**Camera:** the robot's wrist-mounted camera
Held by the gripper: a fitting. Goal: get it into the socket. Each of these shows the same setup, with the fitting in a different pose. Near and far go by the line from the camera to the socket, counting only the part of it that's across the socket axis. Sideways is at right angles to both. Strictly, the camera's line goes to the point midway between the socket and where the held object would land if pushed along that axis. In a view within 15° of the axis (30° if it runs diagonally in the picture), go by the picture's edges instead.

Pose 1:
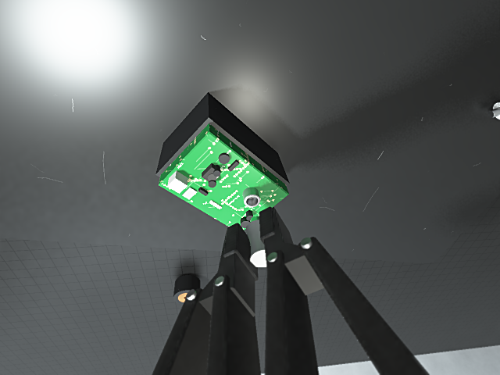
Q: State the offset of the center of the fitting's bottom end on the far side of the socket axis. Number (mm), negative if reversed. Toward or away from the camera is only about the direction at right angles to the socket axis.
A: 0.0
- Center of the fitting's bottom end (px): (255, 219)
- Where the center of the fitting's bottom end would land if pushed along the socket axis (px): (252, 201)
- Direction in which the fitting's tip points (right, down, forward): [-0.12, -0.61, 0.78]

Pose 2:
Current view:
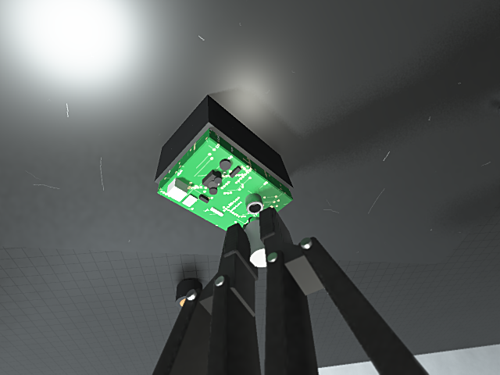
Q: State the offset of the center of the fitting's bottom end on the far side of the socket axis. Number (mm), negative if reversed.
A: +1.4
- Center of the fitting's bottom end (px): (255, 220)
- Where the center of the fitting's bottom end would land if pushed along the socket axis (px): (253, 210)
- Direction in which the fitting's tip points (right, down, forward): [-0.13, -0.58, 0.81]

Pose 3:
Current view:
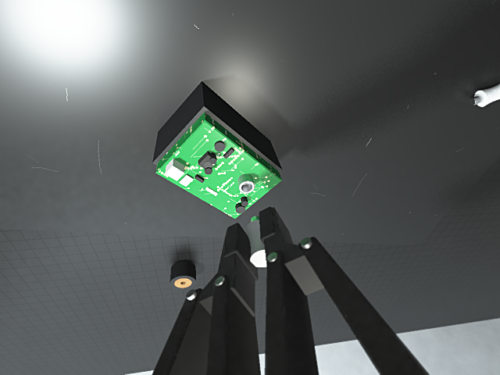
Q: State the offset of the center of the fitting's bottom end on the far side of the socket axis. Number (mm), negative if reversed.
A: +1.5
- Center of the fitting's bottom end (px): (255, 219)
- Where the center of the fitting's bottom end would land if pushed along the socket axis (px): (248, 189)
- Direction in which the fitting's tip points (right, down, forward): [-0.12, -0.61, 0.78]

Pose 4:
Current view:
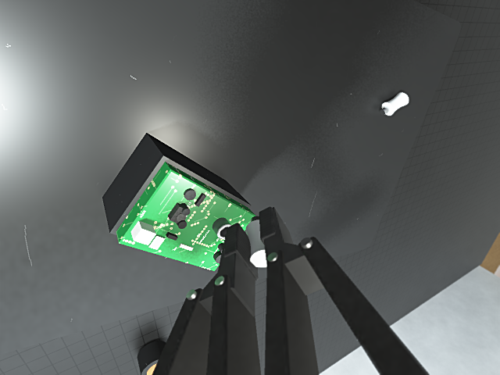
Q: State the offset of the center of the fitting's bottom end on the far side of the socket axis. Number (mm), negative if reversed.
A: -0.3
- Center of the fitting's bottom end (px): (255, 219)
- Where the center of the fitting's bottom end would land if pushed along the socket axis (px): (248, 211)
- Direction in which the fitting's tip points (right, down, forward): [-0.12, -0.61, 0.78]

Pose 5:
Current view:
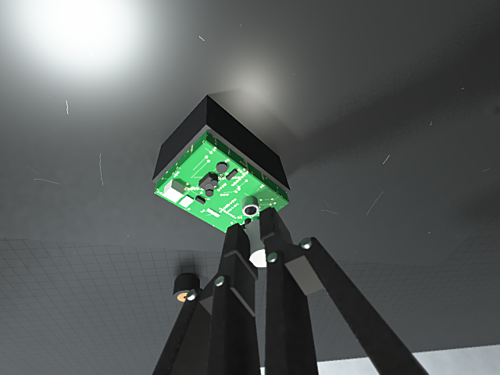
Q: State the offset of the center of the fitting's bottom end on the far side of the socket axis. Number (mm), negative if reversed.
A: -0.8
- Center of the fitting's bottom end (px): (256, 219)
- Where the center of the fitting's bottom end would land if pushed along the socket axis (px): (254, 209)
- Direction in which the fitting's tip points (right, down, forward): [-0.10, -0.60, 0.79]

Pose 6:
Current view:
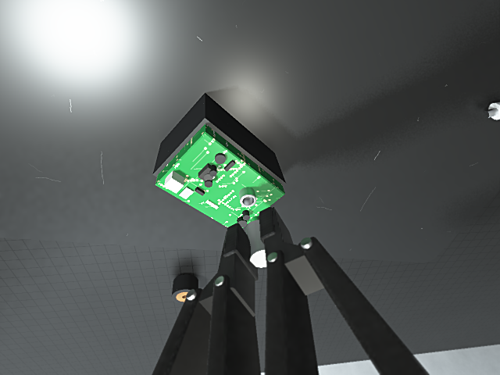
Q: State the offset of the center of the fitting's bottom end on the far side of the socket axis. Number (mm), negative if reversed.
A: -0.6
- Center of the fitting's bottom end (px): (255, 219)
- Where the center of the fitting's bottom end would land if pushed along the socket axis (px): (251, 199)
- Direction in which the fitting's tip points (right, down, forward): [-0.12, -0.61, 0.78]

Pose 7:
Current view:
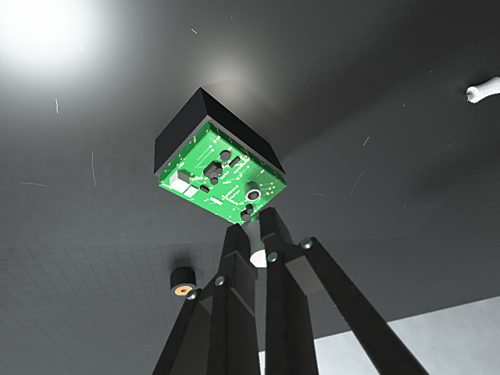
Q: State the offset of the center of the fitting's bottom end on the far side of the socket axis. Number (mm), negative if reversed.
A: -1.3
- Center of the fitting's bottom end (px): (255, 219)
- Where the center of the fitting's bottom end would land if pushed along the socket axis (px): (247, 196)
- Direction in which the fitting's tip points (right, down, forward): [-0.12, -0.61, 0.78]

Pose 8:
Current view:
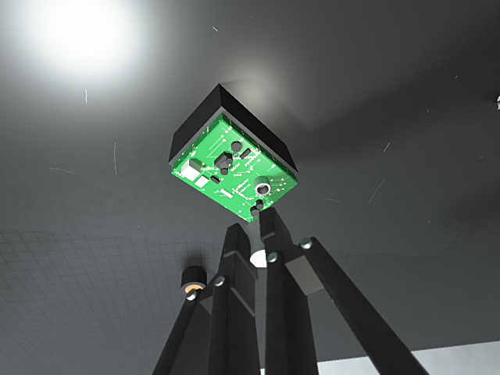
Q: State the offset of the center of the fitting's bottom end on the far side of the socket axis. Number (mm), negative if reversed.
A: +2.2
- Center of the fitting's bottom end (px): (255, 219)
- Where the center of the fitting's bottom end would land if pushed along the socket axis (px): (250, 195)
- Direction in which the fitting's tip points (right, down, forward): [-0.12, -0.61, 0.78]
